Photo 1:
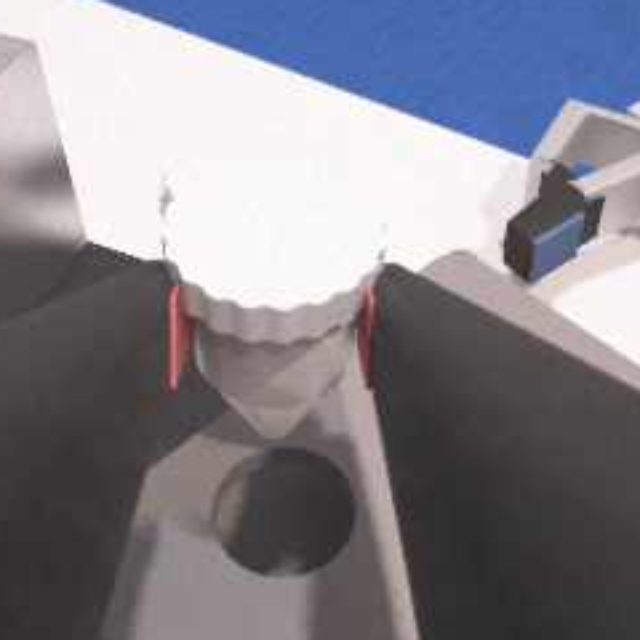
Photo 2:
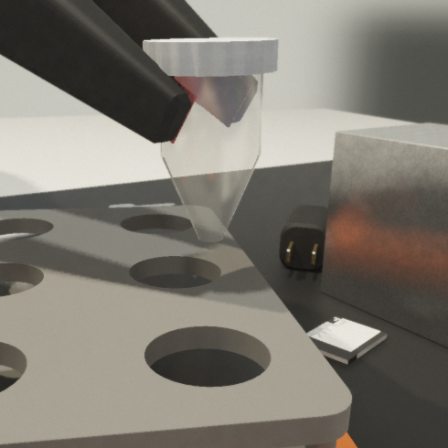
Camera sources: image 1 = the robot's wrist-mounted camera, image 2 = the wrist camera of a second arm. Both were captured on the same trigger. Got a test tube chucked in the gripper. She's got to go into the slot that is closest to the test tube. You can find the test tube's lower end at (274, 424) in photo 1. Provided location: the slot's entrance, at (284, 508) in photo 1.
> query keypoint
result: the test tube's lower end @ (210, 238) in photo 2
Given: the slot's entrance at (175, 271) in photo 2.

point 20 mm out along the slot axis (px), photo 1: (280, 454)
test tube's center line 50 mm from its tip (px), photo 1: (274, 247)
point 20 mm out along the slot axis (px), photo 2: (175, 208)
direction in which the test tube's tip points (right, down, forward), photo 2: [0.01, 0.92, 0.39]
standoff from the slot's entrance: 0.012 m
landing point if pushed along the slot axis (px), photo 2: (209, 277)
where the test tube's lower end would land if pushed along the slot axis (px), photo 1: (276, 458)

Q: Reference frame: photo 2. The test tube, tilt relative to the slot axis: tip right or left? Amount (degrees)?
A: right, 1 deg

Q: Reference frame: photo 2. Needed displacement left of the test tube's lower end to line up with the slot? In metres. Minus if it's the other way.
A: 0.011

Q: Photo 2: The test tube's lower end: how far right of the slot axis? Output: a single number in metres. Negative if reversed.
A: 0.011

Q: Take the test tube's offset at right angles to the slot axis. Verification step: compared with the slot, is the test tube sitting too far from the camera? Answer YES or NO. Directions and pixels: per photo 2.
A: NO

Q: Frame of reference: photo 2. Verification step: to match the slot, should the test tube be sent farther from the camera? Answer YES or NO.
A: YES

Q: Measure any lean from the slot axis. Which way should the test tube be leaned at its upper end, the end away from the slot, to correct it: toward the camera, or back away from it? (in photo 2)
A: Back away from it

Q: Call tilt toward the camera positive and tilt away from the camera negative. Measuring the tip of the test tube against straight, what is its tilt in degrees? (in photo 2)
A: -2°
